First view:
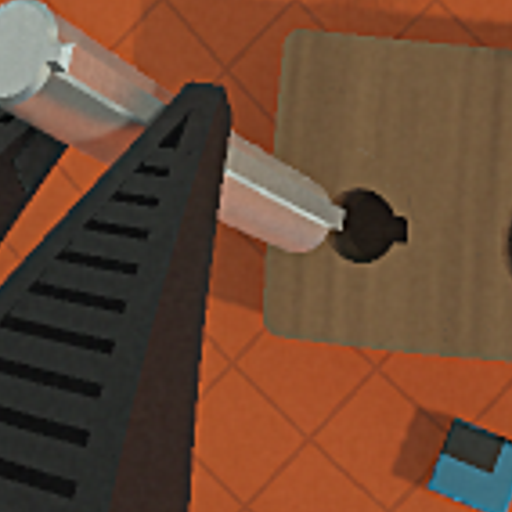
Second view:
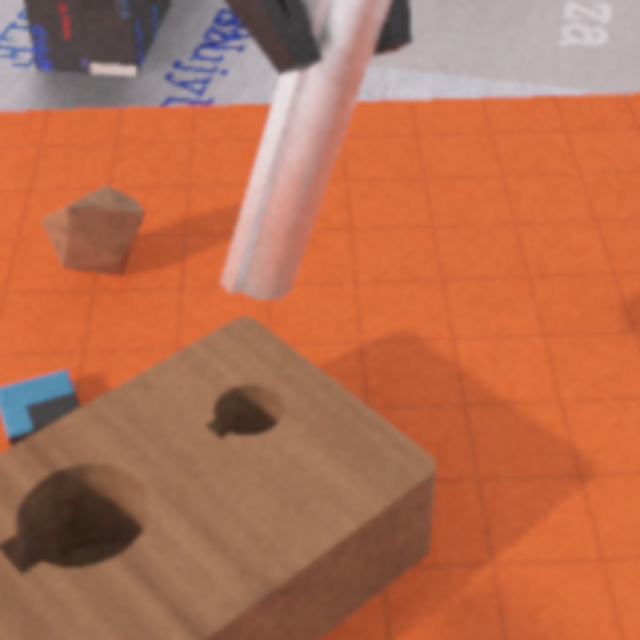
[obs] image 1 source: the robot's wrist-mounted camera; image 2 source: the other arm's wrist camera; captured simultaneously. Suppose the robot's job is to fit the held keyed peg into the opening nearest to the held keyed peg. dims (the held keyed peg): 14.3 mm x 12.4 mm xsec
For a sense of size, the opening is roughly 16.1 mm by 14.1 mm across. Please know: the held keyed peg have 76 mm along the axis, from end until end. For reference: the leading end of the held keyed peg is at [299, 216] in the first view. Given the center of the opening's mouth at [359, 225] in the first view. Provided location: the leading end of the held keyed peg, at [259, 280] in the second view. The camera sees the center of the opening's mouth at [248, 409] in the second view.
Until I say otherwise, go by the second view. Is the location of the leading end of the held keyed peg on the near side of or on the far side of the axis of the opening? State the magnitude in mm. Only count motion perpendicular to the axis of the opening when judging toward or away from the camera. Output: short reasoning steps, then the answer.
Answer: Tip at [259, 280], opening at [248, 409]
Gap along the axis ≈ 31.7 mm
Pushed straight in, it lands at [266, 401]
Its miss has a component of 6.8 px to the far side
Scale that way ≈ 3.65 px/mm
Offset = 6.8 / 3.65 = 1.9 mm
So: 1.9 mm to the far side
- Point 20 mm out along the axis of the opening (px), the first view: [337, 224]
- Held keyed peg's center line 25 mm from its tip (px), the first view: [226, 177]
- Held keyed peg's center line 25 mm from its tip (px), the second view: [294, 171]
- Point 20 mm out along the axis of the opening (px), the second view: [243, 335]
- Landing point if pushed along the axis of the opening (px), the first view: [339, 220]
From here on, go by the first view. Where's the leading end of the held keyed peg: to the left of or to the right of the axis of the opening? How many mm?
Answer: 3.9 mm left
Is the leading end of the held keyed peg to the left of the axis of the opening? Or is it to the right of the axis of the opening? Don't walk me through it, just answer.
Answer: Left
